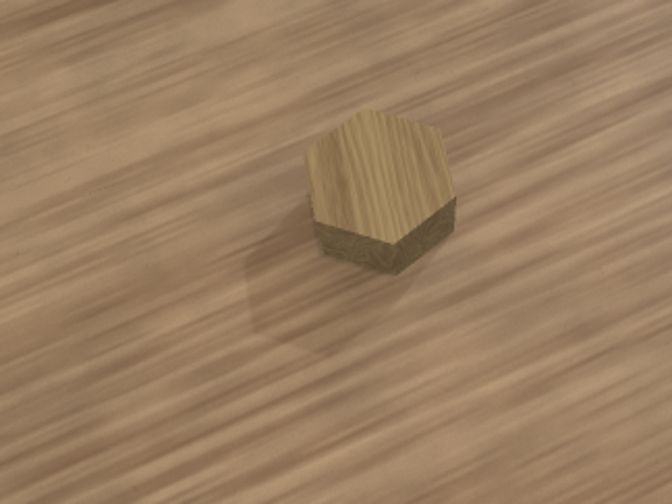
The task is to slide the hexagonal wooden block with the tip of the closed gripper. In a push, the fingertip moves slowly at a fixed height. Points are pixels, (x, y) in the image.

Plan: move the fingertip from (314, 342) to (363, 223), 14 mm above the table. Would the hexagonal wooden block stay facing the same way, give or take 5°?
Yes
